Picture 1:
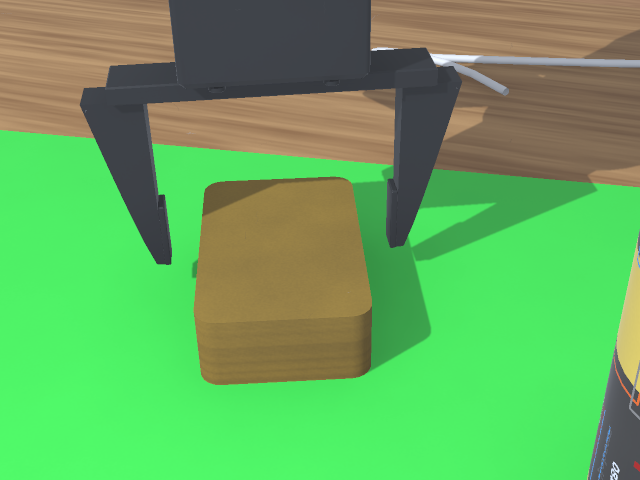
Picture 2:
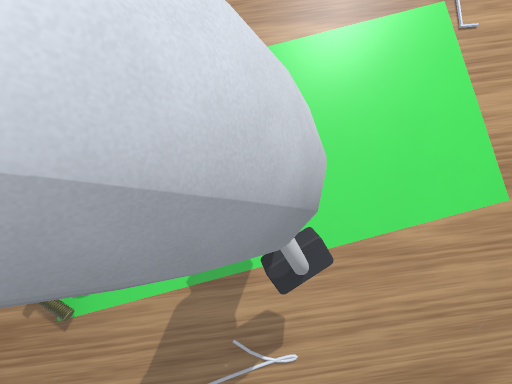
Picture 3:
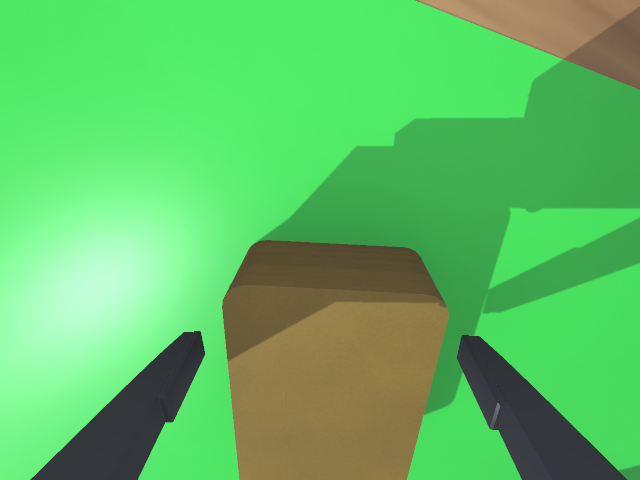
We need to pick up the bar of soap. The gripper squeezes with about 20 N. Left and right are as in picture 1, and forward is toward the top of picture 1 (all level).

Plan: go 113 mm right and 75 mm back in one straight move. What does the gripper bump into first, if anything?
The bar of soap
